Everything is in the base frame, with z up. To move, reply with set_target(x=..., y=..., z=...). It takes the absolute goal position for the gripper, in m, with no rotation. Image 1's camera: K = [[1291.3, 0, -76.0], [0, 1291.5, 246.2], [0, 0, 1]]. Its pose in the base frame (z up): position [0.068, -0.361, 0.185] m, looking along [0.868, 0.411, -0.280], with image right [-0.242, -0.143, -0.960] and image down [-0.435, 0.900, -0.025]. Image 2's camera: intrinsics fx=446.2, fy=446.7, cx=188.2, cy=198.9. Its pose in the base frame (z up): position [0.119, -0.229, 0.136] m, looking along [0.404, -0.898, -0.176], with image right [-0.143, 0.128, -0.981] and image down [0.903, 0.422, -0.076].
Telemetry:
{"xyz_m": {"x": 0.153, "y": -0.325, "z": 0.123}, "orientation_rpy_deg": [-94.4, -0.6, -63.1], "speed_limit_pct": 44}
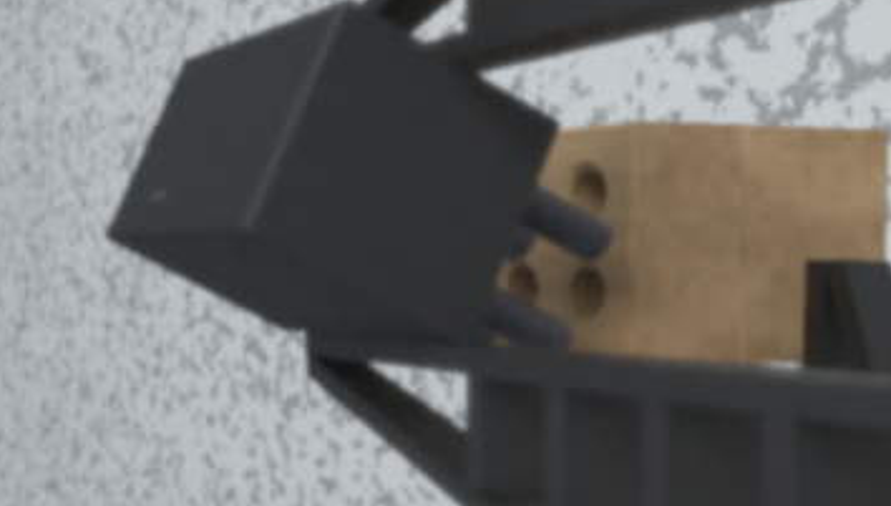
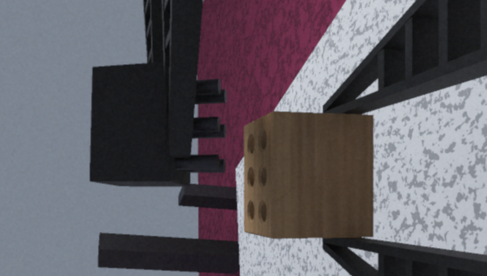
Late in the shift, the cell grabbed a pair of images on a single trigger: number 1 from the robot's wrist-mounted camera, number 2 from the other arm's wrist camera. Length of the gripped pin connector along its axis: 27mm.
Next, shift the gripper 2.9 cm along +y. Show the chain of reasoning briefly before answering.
Now at {"x": 0.153, "y": -0.325, "z": 0.123}
Move by {"x": 0.000, "y": 0.029, "z": 0.000}
x: 0.153 + 0.000 = 0.153
y: -0.325 + 0.029 = -0.296
z: 0.123 + 0.000 = 0.123
Answer: set_target(x=0.153, y=-0.296, z=0.123)
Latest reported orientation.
[-94.4, -0.6, -63.1]
